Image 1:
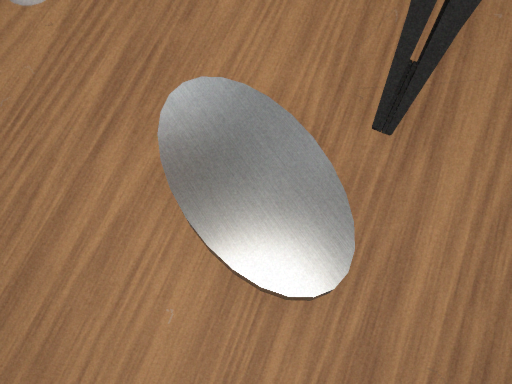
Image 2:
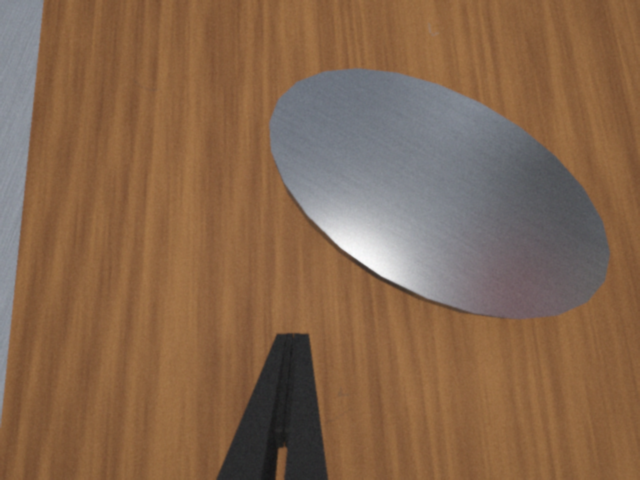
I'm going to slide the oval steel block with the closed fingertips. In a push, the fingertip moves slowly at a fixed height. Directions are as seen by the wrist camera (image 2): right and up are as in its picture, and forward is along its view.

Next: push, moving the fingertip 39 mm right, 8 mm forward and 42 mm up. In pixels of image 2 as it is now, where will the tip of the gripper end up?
(406, 213)

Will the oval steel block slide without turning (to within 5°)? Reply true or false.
true
